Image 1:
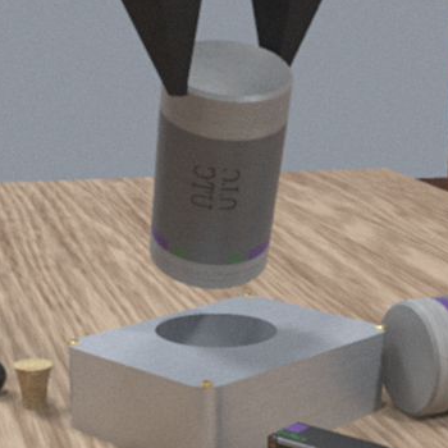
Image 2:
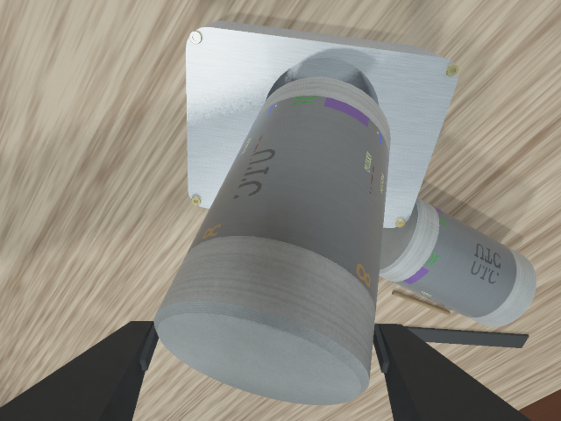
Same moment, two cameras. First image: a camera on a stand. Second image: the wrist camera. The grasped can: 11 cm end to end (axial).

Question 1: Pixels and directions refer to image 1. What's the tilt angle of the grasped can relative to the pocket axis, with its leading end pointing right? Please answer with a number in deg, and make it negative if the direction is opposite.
-5.2
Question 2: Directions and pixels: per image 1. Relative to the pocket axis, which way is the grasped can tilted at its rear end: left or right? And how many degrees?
Right, 5.2°
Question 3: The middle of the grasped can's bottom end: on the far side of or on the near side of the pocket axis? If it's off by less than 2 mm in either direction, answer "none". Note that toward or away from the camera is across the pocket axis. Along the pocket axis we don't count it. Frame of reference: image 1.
none
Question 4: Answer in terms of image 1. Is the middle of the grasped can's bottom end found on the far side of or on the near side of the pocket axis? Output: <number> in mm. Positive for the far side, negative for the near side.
0.2
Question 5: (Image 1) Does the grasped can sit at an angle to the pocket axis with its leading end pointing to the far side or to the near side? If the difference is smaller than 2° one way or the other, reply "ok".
Far side
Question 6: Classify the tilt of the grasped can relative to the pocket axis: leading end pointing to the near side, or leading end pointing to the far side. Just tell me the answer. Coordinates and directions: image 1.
Far side
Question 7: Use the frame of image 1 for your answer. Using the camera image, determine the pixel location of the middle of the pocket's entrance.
(216, 329)
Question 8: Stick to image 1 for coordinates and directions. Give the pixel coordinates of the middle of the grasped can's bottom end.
(208, 256)
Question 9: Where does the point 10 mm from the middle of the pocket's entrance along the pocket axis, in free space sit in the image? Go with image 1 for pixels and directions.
(216, 312)
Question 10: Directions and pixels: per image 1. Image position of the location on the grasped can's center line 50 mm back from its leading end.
(216, 175)
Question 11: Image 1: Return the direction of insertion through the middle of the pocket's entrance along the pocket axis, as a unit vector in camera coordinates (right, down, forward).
[0.00, 0.94, 0.33]
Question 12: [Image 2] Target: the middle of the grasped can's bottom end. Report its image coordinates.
(321, 137)
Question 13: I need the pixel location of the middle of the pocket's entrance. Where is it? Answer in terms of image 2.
(320, 119)
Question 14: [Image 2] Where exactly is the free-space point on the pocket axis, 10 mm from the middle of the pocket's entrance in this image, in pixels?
(321, 125)
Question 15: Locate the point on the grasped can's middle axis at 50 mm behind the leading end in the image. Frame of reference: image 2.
(299, 213)
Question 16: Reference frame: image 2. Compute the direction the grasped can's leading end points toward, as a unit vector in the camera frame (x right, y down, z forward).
[0.25, -0.72, 0.64]
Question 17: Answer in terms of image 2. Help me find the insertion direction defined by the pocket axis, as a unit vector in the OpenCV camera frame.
[0.02, -0.52, 0.86]
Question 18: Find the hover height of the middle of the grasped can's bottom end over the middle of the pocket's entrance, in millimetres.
40.7 mm
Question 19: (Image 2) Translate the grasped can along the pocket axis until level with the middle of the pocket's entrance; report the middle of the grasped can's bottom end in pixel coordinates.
(316, 113)
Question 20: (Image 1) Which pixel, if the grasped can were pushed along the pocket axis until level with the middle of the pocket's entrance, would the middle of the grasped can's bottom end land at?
(207, 329)
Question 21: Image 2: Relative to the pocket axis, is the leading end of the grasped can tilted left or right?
Right
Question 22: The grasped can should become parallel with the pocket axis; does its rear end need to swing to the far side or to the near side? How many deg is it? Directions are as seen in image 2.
Near side, 13.1°
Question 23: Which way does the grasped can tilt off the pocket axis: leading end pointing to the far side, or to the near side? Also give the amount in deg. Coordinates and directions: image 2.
Near side, 13.1°
